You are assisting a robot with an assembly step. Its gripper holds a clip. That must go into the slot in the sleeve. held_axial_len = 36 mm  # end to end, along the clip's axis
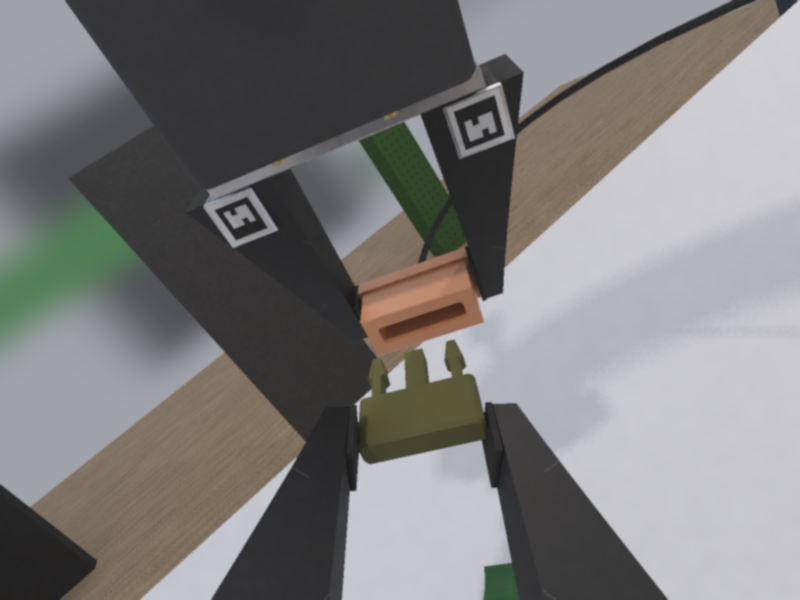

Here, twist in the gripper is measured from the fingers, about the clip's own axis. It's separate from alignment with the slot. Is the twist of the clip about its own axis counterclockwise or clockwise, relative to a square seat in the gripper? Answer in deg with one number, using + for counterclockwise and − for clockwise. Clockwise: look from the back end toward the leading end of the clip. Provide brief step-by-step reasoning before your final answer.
Across its leading end, its midline runs from (375,366) to (457,346)
Square in the fingers, that would run from (373,357) to (458,355)
So it's rolled about 16° counterclockwise
Answer: 16
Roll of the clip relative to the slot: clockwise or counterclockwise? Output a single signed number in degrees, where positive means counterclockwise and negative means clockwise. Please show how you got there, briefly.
Across its leading end, its midline runs from (375,366) to (457,346)
Matched to the slot, that would run from (376,368) to (456,343)
So it's rolled about 5° clockwise
Answer: -5
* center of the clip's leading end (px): (415,356)
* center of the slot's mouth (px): (422,323)
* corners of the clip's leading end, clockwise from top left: (372,359), (454,338), (459,353), (378,373)
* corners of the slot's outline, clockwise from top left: (377,329), (462,301), (468,317), (385,344)
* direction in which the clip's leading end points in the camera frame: [-0.02, -0.55, 0.84]
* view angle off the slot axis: 36°
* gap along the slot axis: 19.4 mm
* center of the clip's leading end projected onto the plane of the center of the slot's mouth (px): (413,321)
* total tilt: 1°
